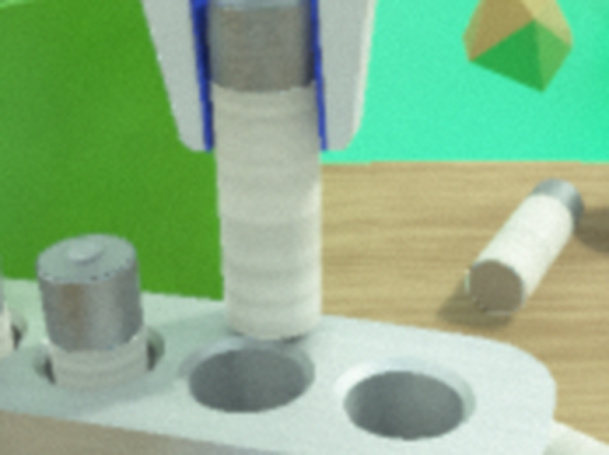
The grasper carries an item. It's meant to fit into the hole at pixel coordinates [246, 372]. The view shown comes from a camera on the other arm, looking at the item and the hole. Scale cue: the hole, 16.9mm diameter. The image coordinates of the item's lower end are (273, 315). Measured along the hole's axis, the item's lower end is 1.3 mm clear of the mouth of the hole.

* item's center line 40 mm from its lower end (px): (264, 63)
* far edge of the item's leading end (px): (271, 292)
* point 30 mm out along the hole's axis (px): (236, 179)
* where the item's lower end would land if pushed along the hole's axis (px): (273, 323)
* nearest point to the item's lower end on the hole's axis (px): (245, 365)
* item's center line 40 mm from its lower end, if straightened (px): (264, 63)
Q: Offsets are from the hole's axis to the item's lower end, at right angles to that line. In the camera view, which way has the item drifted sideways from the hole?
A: To the right
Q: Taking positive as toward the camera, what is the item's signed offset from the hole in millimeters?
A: -13.2 mm
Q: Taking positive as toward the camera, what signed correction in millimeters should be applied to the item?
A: +13.2 mm
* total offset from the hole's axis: 13.8 mm
